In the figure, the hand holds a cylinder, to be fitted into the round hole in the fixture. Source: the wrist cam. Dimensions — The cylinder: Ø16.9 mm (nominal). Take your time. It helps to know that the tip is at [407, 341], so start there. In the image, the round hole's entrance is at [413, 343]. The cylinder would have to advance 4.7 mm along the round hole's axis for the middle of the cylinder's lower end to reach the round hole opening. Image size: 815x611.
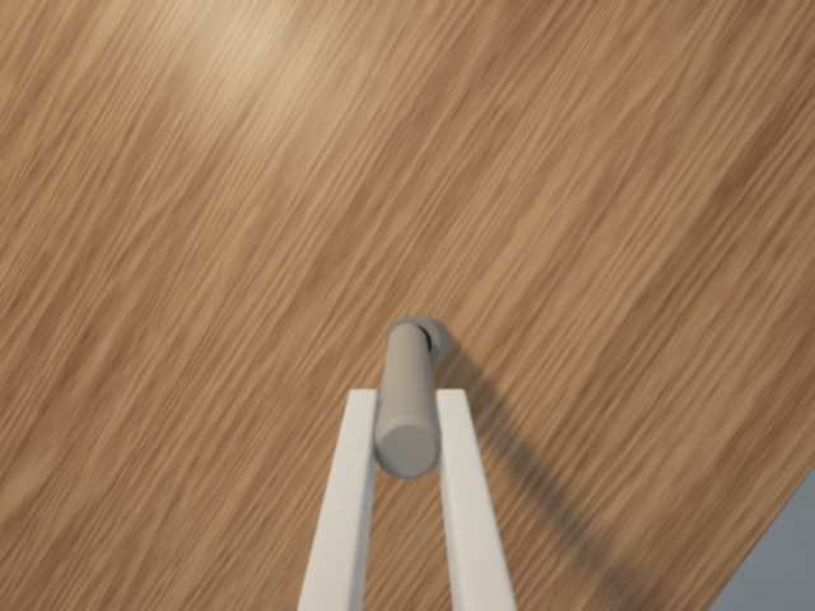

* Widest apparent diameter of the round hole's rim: 38 px
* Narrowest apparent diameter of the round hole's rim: 37 px
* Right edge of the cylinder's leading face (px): [422, 340]
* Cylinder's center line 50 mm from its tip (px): [407, 378]
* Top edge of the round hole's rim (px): [413, 324]
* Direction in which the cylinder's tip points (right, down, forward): [0.00, -0.18, 0.98]
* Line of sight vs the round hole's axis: 10 degrees
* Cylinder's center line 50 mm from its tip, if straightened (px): [382, 347]
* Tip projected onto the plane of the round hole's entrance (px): [409, 341]
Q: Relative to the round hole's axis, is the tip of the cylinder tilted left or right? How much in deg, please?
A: Left, 10 degrees
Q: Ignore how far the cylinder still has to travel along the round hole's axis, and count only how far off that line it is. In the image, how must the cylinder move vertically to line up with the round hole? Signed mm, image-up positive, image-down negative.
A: -1 mm
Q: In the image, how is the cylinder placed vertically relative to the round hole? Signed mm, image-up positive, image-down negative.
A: +1 mm
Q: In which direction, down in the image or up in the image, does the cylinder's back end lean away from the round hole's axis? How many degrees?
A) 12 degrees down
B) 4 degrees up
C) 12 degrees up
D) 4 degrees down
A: A
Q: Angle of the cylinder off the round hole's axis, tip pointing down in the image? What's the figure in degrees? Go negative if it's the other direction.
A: -12
